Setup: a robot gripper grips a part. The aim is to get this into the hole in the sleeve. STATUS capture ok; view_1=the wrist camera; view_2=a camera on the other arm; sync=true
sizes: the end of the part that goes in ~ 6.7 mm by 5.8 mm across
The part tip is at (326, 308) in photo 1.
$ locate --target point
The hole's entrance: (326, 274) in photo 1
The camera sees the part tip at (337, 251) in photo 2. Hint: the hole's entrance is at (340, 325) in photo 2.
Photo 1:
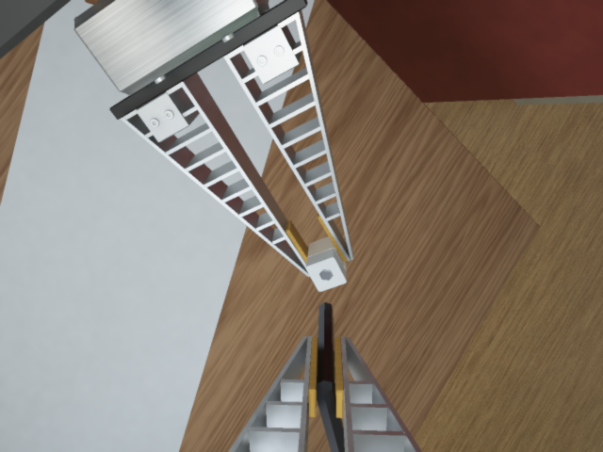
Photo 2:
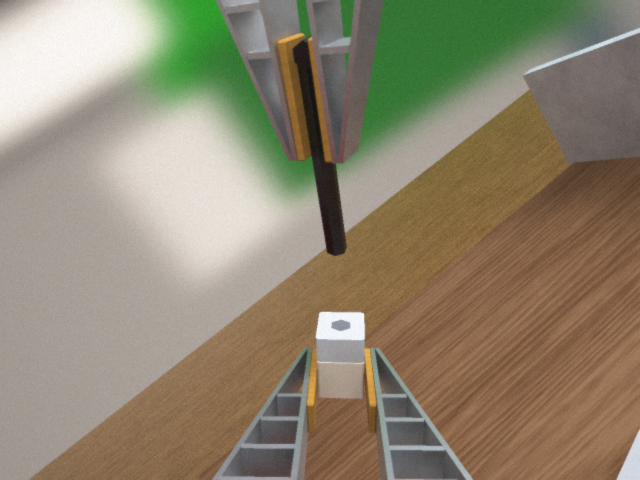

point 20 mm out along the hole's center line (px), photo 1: (324, 298)
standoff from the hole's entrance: 27.8 mm
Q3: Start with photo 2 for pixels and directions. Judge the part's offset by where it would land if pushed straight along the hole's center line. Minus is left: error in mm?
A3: -1.0 mm
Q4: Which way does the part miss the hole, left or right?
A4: left
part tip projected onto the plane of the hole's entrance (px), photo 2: (338, 325)
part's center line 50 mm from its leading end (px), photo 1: (325, 375)
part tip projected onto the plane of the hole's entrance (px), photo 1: (327, 274)
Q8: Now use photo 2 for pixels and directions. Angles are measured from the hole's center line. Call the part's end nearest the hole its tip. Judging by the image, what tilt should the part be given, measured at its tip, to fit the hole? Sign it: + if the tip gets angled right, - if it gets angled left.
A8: -6°
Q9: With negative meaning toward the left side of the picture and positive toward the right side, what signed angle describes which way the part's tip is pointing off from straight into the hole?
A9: +6°
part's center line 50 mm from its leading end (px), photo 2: (314, 93)
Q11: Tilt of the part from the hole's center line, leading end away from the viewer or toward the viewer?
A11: away
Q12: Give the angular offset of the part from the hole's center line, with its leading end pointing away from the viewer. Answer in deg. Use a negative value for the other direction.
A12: +9
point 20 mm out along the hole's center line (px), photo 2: (340, 273)
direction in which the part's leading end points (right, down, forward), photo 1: [0.06, -0.29, 0.96]
